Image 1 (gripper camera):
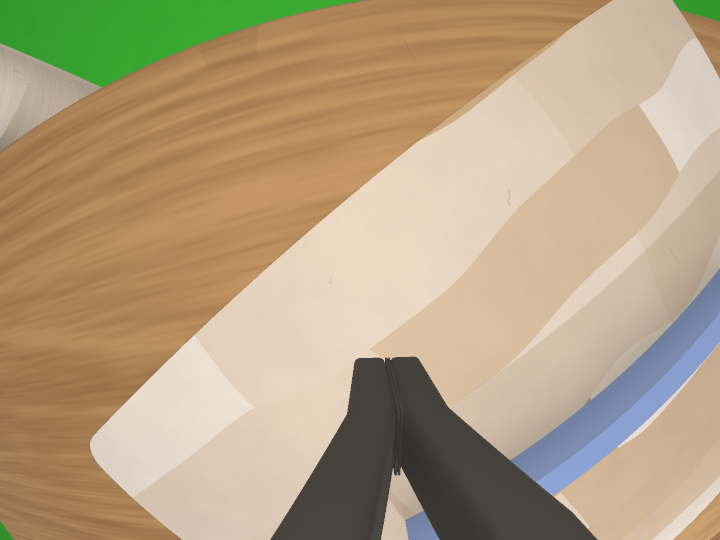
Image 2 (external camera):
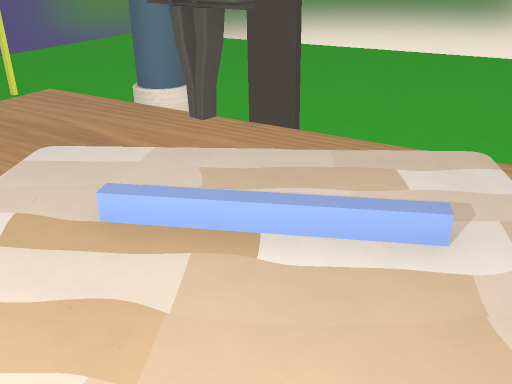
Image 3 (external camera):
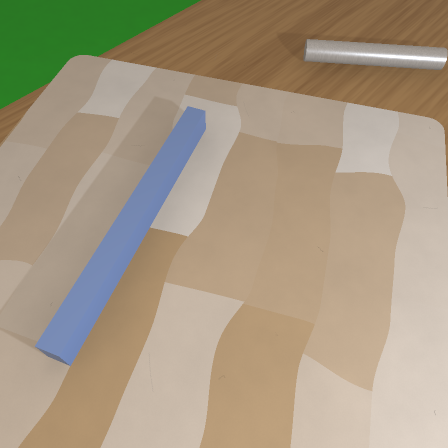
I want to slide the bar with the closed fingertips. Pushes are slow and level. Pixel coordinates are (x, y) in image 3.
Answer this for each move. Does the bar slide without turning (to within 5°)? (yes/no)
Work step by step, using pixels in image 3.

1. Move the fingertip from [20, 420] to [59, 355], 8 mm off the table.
Center of mass: [139, 213]
Looking along the push, its line passes 1 mm right of the center of mass.
That leaves almost no lever to turn it.
Answer: yes
